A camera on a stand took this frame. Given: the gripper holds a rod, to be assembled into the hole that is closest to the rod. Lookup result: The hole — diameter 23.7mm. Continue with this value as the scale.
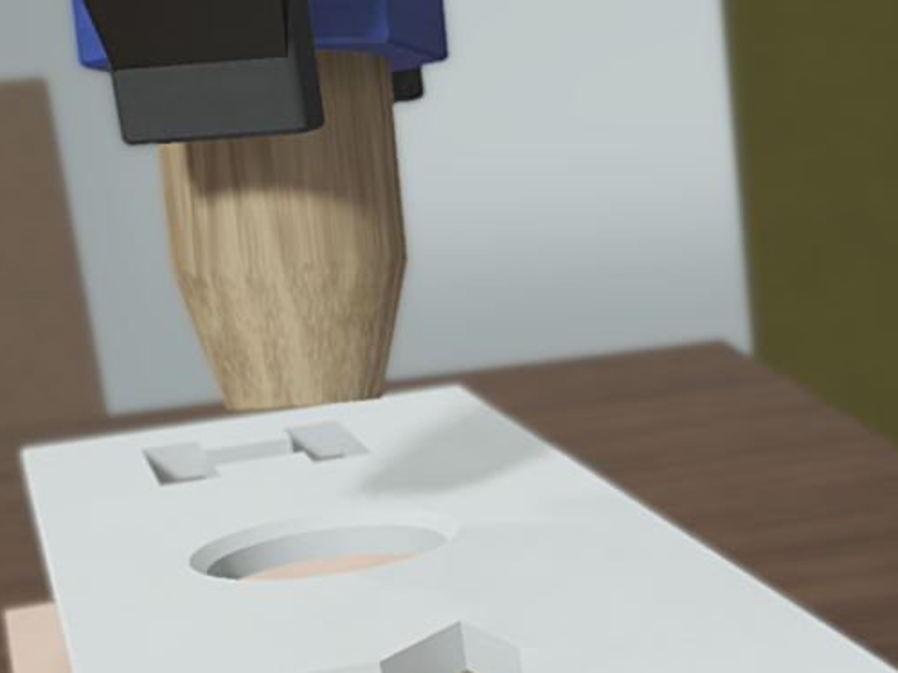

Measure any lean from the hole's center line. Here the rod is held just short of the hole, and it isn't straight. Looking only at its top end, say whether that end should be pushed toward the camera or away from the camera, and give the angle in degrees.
Toward the camera, 8°

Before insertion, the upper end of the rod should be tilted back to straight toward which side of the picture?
Left

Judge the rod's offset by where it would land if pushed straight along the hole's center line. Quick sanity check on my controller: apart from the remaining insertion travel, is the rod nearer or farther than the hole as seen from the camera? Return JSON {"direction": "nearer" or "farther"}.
{"direction": "farther"}
